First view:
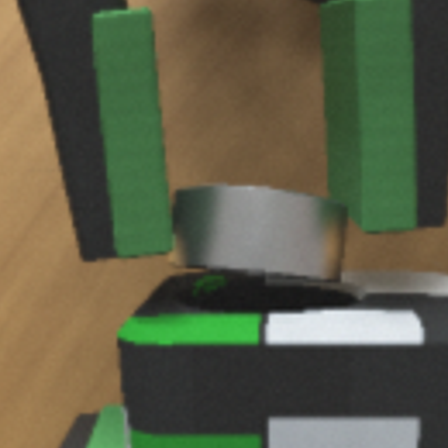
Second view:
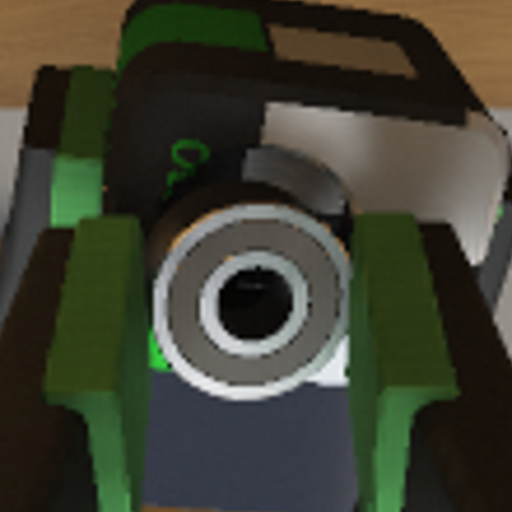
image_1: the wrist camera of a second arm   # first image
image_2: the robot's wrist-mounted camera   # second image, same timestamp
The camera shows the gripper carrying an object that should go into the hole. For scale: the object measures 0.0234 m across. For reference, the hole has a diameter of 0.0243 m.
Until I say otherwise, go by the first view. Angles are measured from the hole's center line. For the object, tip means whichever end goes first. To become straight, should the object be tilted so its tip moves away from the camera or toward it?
It should be tilted so its tip moves away from the camera.

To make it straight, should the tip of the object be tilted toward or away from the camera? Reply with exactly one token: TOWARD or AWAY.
AWAY

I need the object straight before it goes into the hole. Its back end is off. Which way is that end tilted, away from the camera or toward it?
Away from the camera.

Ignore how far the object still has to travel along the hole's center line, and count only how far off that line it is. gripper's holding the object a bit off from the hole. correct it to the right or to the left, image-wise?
to the right

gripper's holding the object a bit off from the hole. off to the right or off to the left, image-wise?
to the left

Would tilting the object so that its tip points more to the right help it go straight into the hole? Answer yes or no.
yes

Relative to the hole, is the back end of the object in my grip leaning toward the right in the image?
Yes

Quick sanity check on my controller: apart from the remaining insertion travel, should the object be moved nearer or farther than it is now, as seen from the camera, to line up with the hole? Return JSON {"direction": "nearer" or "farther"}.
{"direction": "farther"}

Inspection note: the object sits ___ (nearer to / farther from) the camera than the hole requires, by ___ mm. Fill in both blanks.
Nearer to, 2.4 mm
